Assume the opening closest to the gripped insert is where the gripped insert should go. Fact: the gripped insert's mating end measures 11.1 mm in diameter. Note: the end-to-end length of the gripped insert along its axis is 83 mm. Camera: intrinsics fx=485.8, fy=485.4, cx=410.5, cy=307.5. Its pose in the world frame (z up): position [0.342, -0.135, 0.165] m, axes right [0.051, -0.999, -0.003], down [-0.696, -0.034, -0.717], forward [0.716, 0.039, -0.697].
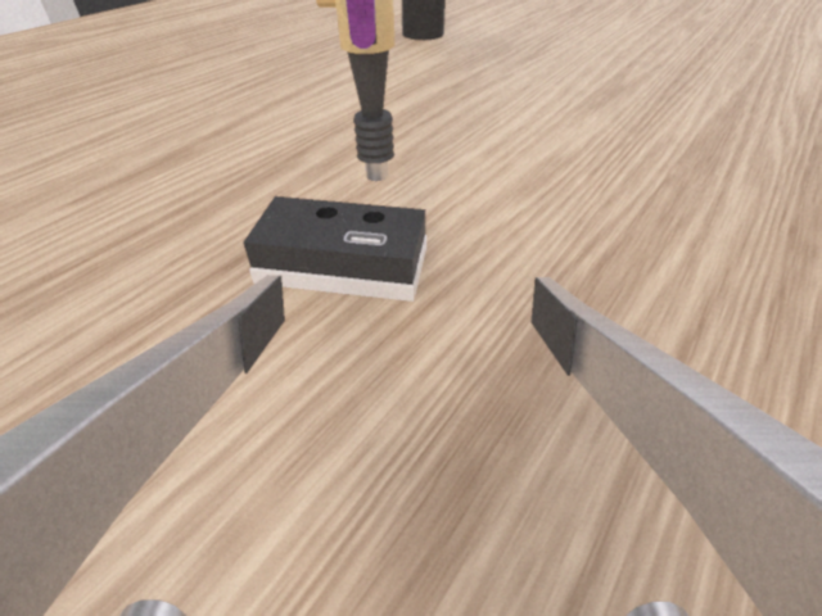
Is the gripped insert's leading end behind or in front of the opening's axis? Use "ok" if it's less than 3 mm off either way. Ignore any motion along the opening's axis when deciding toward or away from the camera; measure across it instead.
ok
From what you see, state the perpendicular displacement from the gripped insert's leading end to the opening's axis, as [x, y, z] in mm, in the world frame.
[-2.1, 2.6, 0.0]
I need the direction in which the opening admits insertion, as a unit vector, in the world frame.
[0.00, 0.00, -1.00]
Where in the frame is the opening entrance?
[373, 216]
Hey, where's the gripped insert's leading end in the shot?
[377, 175]
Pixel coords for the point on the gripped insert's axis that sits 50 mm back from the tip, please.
[369, 63]
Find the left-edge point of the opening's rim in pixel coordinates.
[362, 217]
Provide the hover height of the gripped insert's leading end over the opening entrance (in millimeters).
21.8 mm
